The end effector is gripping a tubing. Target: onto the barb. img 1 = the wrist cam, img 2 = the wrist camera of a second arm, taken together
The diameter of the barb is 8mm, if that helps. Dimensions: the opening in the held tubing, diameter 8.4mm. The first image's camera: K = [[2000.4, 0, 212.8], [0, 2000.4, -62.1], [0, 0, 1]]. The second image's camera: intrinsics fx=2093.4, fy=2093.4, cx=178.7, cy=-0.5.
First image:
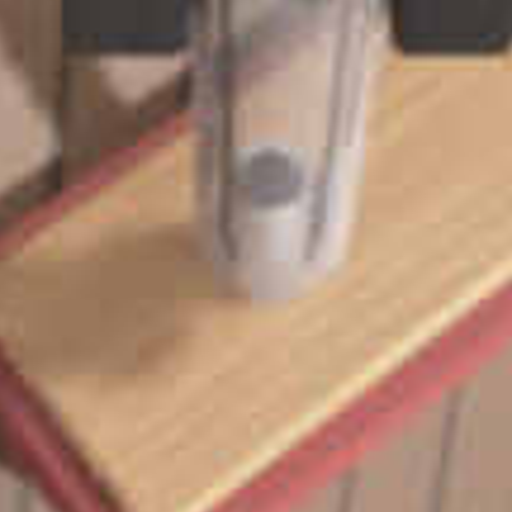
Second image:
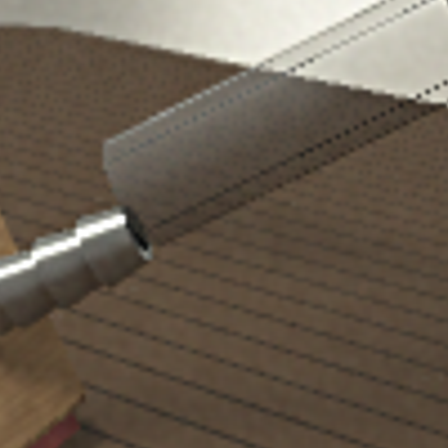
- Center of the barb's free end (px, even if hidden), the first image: [270, 172]
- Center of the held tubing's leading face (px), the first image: [271, 226]
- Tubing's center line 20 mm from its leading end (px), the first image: [278, 123]
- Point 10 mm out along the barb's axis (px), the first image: [274, 120]
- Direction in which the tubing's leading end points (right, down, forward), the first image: [0.00, 0.49, 0.87]
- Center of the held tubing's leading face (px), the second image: [131, 195]
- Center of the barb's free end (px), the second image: [138, 233]
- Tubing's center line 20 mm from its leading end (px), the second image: [298, 110]
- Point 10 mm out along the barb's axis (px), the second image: [222, 192]
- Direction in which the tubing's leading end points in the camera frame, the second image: [-0.86, 0.45, 0.22]
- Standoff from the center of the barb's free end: 0.2 mm
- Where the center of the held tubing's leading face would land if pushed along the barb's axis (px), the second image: [129, 196]
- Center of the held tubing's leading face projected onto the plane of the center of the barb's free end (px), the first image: [271, 227]
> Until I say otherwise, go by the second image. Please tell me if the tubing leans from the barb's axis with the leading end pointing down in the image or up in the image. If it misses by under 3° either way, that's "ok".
ok
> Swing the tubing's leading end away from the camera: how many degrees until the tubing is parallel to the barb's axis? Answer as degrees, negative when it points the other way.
0.4
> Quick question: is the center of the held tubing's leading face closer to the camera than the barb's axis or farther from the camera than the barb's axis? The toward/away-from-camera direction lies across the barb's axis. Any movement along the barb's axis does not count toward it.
Farther
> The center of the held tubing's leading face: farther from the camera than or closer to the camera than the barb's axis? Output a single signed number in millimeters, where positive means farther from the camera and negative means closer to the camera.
2.8
